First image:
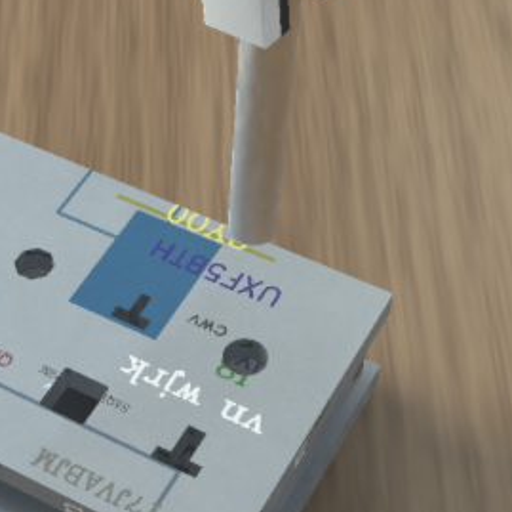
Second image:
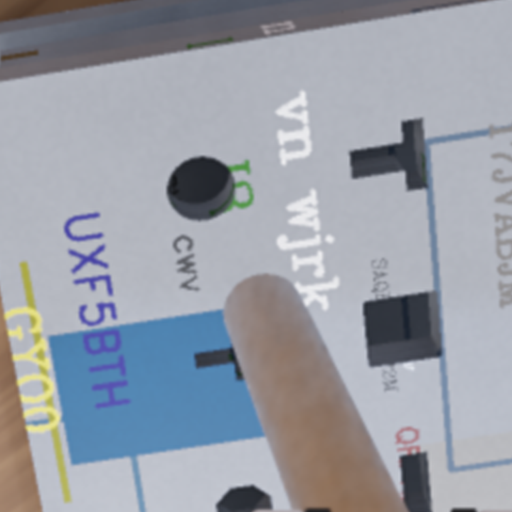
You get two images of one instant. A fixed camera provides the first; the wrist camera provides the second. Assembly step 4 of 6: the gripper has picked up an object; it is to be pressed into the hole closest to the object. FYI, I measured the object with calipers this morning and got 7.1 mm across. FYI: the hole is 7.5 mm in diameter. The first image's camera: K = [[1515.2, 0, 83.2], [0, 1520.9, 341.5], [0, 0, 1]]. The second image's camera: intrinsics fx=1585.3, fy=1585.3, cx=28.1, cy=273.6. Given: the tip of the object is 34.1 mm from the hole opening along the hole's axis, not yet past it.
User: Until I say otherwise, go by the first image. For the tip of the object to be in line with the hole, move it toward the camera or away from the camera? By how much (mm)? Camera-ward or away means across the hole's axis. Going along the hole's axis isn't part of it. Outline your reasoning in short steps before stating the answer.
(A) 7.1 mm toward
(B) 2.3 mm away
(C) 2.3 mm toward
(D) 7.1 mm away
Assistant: The first image: tip at (252, 230), hole at (245, 356)
The second image: tip at (262, 307), hole at (201, 189)
Let g be the gap along the axis, d the offset away from the first image's camera, and s the offset to the right in the first image
s ≈ 0.0 mm
In the first image it looks 18.3 mm out along the axis: 0.59 g + 0.81 d = 18.3
In the second image it looks 2.2 mm across the axis (right is positive): -0.95 d - 0.3 s = 2.2
Solving: g = 34.2 mm, d = -2.3 mm
Final answer: B
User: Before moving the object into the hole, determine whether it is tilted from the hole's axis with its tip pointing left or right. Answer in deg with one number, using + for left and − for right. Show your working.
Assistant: Tip at (252, 230)
30 mm back along its center line: (264, 83)
If it were straight, that would be at (260, 76)
The difference has a component of 4.5 px right
At about 7.82 px/mm, that's 4.5 / 7.82 = 0.6 mm
Its rear end leans asin(0.6 / 30) = 1° that way, so its tip points left
Final answer: 1
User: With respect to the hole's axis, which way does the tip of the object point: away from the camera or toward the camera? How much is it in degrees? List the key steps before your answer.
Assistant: Tip at (252, 230)
30 mm back along its center line: (264, 83)
If it were straight, that would be at (260, 76)
The difference has a component of 6.6 px toward the camera
At about 5.45 px/mm, that's 6.6 / 5.45 = 1.2 mm
Its rear end leans asin(1.2 / 30) = 2° that way, so its tip points away from the camera
Final answer: Away, 2°
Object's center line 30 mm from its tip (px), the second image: (329, 466)
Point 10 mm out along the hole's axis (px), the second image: (211, 222)
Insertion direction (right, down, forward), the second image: [0.00, -0.39, 0.92]
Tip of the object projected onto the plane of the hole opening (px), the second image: (219, 177)
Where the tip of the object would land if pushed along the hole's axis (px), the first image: (244, 368)
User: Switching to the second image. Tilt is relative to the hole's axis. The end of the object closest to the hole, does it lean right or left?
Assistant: It leans left.
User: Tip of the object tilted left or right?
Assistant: Left
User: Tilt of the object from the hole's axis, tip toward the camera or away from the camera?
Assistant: Away
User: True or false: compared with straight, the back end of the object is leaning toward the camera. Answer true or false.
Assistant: true
